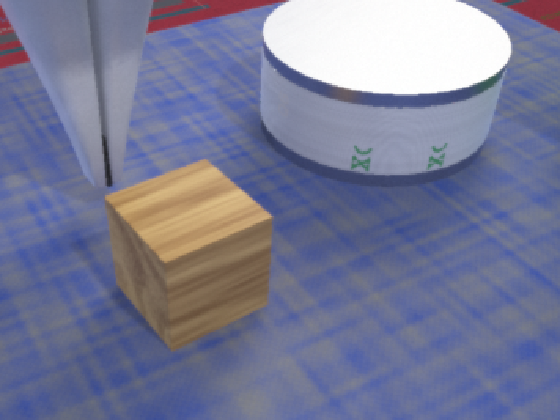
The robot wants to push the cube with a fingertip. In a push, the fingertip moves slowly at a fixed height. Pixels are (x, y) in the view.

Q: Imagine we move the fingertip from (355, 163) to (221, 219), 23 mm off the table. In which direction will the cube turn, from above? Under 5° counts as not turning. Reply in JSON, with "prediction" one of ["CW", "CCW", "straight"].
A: {"prediction": "straight"}
